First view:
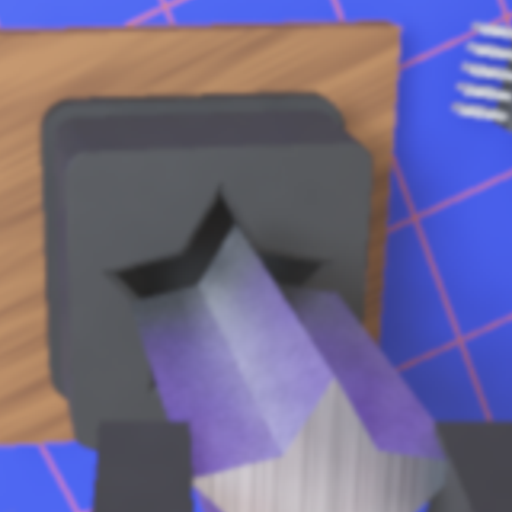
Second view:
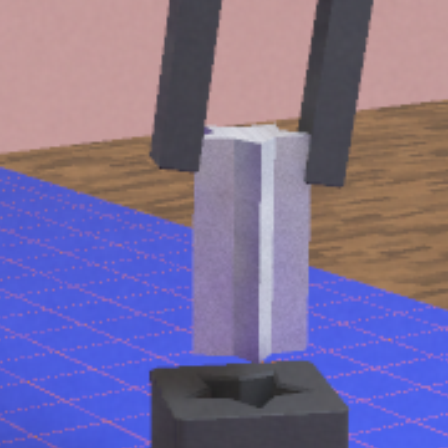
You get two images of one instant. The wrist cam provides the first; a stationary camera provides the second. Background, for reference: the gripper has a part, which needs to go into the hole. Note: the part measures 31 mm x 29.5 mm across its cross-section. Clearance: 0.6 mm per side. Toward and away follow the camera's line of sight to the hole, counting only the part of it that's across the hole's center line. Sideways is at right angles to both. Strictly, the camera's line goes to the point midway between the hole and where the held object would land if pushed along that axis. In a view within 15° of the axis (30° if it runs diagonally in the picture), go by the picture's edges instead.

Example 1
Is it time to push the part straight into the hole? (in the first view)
Yes. It's lined up and straight, so push it straight in.
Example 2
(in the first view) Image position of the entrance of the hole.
(219, 302)
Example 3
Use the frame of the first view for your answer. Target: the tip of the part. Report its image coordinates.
(233, 330)
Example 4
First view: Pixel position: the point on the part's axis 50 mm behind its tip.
(310, 480)
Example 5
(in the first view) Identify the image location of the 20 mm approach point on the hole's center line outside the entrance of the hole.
(244, 349)
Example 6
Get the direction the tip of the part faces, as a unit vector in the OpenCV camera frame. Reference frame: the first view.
[-0.13, -0.40, 0.90]
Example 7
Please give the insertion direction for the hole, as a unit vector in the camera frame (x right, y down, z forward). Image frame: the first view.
[-0.14, -0.40, 0.90]
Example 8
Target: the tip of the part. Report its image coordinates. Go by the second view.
(246, 347)
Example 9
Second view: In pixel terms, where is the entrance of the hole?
(246, 387)
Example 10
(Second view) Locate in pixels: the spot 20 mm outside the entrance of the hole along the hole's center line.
(246, 316)
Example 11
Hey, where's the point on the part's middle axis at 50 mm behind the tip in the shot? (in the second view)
(248, 163)
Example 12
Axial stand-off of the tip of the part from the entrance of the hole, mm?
11.3 mm
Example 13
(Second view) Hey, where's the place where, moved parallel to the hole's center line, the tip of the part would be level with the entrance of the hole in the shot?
(246, 387)
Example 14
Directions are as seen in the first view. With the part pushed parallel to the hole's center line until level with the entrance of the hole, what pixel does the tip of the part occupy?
(219, 304)
